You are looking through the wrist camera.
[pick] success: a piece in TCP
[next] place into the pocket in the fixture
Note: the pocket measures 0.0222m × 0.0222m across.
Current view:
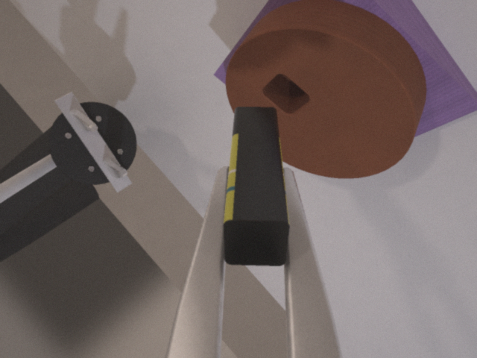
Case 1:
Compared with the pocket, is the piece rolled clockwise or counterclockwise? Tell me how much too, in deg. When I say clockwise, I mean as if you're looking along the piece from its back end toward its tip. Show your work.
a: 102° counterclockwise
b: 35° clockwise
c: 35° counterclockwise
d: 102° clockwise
Across its tip, its midline runs from (234, 125) to (275, 126)
Matched to the pocket, that would run from (238, 114) to (271, 136)
So it's rolled about 35° counterclockwise
So: c
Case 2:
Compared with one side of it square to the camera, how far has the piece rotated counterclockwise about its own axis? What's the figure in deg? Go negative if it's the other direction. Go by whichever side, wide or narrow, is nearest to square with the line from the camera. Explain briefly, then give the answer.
Across its tip, its midline runs from (234, 125) to (275, 126)
Square to the camera, that would run from (234, 125) to (275, 125)
So it's rolled about 2° clockwise
So: -2
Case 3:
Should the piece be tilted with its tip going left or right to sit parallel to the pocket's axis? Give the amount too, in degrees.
15° right
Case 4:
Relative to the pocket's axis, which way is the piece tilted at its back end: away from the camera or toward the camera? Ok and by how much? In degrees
30° toward
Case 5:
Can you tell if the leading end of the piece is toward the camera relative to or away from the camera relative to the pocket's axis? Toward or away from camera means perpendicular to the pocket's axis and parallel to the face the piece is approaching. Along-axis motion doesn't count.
Toward
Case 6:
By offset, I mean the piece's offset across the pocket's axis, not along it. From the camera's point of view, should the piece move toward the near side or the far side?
Toward the far side.
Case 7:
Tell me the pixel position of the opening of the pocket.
(284, 95)
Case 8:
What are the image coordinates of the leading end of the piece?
(255, 125)
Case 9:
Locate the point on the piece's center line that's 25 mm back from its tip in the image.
(255, 155)
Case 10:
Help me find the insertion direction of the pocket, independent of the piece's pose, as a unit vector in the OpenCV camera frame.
[0.45, -0.76, 0.46]
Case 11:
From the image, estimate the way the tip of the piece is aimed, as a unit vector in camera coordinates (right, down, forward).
[0.03, -0.58, 0.81]
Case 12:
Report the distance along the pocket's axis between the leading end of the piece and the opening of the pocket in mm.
41.7 mm
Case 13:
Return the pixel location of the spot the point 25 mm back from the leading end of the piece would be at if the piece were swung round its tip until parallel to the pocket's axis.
(229, 167)
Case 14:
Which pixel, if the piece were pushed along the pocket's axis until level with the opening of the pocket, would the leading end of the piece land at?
(291, 67)
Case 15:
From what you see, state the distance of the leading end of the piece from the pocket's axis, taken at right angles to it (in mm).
20.6
